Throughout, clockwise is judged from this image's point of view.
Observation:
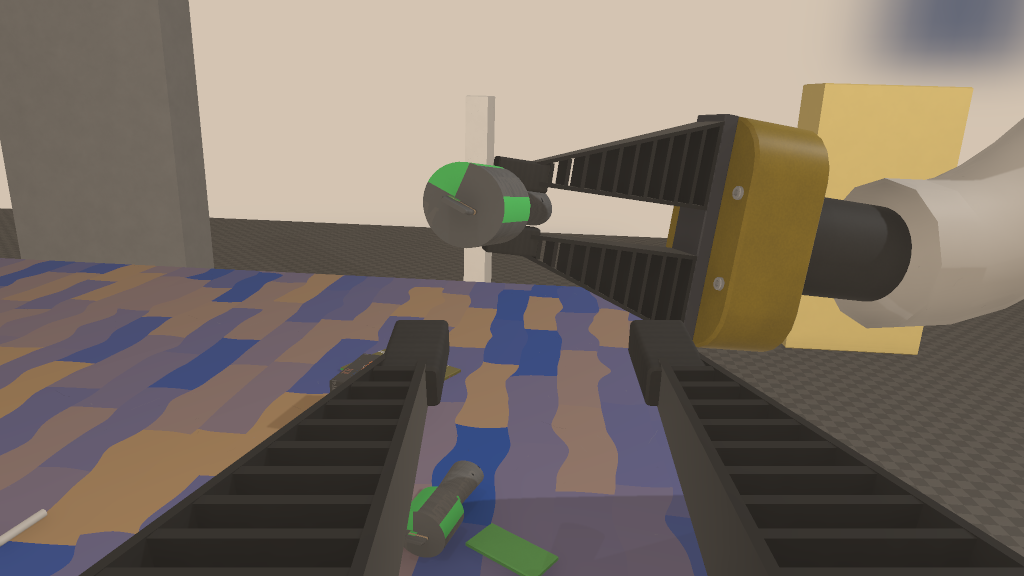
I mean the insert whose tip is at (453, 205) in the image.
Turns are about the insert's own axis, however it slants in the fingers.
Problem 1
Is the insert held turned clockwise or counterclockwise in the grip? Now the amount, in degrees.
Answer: clockwise, 17.7°

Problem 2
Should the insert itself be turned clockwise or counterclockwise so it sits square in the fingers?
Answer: counterclockwise
